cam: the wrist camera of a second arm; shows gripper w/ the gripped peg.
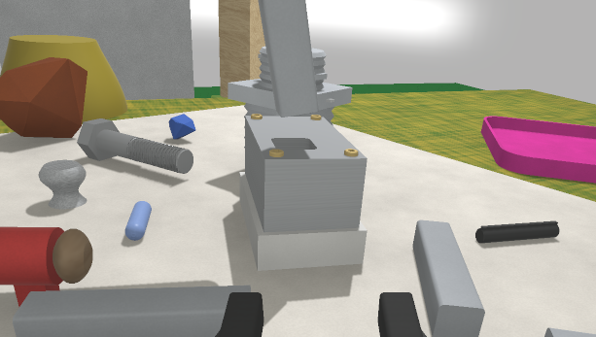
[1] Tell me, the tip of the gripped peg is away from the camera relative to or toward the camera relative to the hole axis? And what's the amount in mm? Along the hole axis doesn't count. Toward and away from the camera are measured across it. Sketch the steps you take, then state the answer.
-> Tip at [297, 110], hole at [293, 143]
Gap along the axis ≈ 16.2 mm
Pushed straight in, it lands at [295, 147]
Its miss has a component of 4.0 px toward the camera
Scale that way ≈ 0.63 px/mm
Offset = 4.0 / 0.63 = 6.3 mm
Final answer: Toward, 6.3 mm

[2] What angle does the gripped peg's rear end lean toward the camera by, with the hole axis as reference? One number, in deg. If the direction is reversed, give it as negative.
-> 1

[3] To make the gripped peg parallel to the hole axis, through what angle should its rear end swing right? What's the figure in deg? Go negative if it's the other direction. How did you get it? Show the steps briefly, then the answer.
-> Tip at [297, 110]
30 mm back along its center line: [286, 34]
If it were straight, that would be at [300, 33]
The difference has a component of 14.5 px left
At about 2.55 px/mm, that's 14.5 / 2.55 = 5.7 mm
Its rear end leans asin(5.7 / 30) = 11° that way, so its tip points right
Final answer: 11
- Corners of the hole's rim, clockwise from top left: [270, 137], [309, 138], [318, 149], [276, 149]
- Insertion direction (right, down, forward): [-0.07, 0.89, 0.44]
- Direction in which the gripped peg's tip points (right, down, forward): [0.12, 0.88, 0.47]
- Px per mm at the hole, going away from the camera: 0.6
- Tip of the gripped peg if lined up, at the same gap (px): [295, 107]
